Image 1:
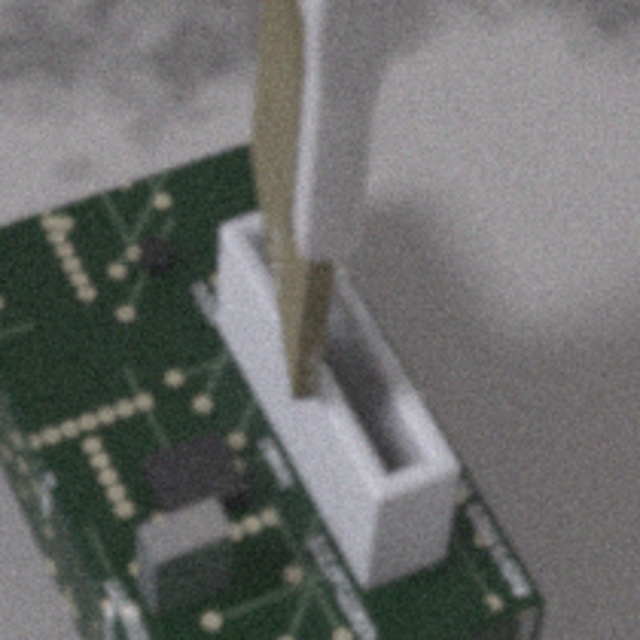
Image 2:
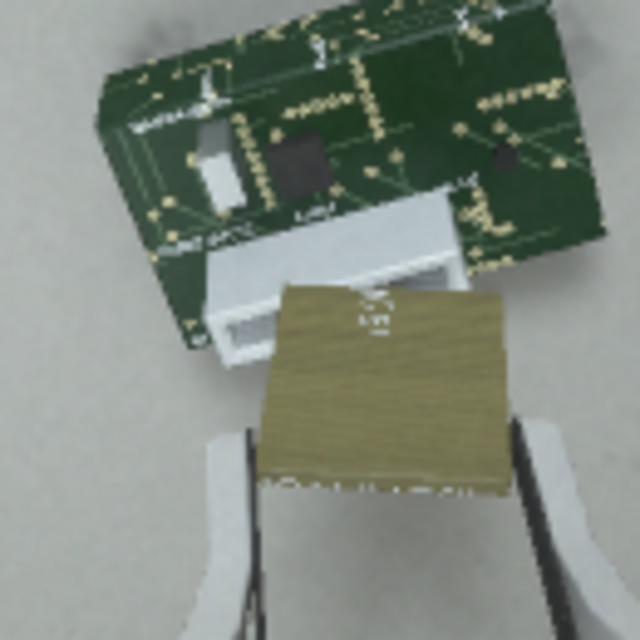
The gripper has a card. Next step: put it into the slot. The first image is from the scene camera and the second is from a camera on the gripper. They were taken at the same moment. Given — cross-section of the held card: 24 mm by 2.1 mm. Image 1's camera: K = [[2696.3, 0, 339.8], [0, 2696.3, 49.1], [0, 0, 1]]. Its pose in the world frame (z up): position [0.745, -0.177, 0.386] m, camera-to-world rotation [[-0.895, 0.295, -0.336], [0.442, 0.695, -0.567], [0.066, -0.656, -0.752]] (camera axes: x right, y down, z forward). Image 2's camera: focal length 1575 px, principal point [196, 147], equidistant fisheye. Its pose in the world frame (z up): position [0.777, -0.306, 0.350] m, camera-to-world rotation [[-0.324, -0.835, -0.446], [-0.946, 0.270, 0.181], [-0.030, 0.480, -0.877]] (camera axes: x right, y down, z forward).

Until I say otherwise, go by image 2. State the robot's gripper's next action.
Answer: Swing the card's back end 6 degrees to the right, pivoting on its leading end. Twist it 17 degrees anticlockwise, as seen from its back end. Move the card 6.1 mm to the left and 3.1 mm further from the camera. Then guide it straight in.
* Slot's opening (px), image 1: [337, 340]
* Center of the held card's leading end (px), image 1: [283, 271]
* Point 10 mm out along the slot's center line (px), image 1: [345, 267]
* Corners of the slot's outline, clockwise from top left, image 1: [251, 232], [289, 219], [429, 455], [388, 471]
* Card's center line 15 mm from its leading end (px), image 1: [293, 172]
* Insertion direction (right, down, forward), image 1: [-0.07, 0.66, 0.75]
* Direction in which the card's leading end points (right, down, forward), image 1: [-0.07, 0.57, 0.82]
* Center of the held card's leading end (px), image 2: [392, 295]
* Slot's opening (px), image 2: [339, 312]
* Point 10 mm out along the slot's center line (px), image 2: [343, 365]
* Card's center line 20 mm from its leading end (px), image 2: [386, 406]
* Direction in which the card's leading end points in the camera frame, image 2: [0.13, -0.47, 0.87]
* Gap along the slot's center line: 2.4 mm
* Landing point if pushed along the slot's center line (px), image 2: [391, 283]
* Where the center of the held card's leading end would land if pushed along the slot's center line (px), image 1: [281, 288]

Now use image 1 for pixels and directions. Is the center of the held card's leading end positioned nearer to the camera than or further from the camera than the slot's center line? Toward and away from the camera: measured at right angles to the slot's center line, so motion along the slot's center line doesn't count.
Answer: Further

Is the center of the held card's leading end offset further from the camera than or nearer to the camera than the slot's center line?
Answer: Further
